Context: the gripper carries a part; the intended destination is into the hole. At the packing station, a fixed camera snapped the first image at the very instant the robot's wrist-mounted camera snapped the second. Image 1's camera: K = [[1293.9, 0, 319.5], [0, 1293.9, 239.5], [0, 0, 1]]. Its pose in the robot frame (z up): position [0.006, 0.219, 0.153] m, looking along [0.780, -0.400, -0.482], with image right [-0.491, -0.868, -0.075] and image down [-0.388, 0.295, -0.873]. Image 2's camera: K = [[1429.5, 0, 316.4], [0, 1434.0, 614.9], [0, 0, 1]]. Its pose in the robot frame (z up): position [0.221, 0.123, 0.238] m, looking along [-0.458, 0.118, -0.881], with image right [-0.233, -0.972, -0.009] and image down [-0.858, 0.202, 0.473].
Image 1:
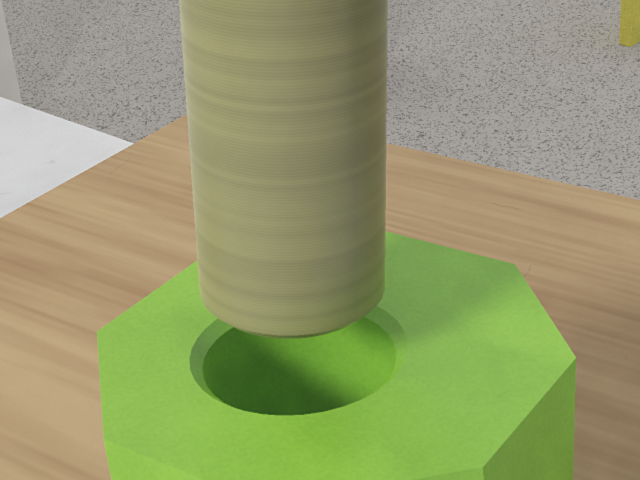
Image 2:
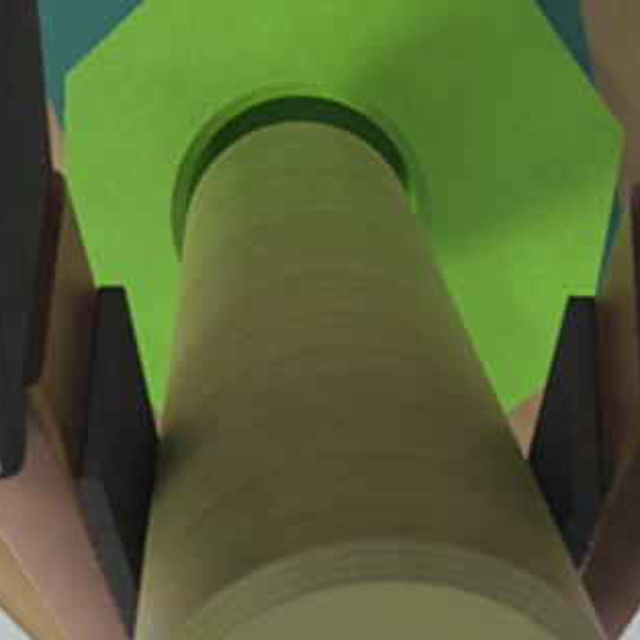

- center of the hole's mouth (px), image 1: (298, 349)
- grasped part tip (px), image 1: (292, 293)
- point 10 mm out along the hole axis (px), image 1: (293, 300)
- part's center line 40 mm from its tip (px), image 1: (285, 71)
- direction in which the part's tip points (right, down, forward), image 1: [0.02, 0.88, 0.48]
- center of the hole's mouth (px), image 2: (300, 220)
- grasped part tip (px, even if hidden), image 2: (299, 237)
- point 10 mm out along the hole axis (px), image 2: (299, 236)
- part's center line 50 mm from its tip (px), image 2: (317, 356)
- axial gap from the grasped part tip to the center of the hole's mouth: 11 mm
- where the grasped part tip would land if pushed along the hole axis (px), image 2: (300, 218)
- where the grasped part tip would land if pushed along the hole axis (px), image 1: (298, 348)

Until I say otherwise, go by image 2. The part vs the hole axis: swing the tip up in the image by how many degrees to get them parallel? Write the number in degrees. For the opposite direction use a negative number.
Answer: -1

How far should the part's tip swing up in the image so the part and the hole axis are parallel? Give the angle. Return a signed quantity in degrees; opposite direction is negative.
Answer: -1

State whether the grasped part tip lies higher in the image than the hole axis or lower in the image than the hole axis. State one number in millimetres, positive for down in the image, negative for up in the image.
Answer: 0

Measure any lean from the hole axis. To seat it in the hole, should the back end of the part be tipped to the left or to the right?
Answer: left
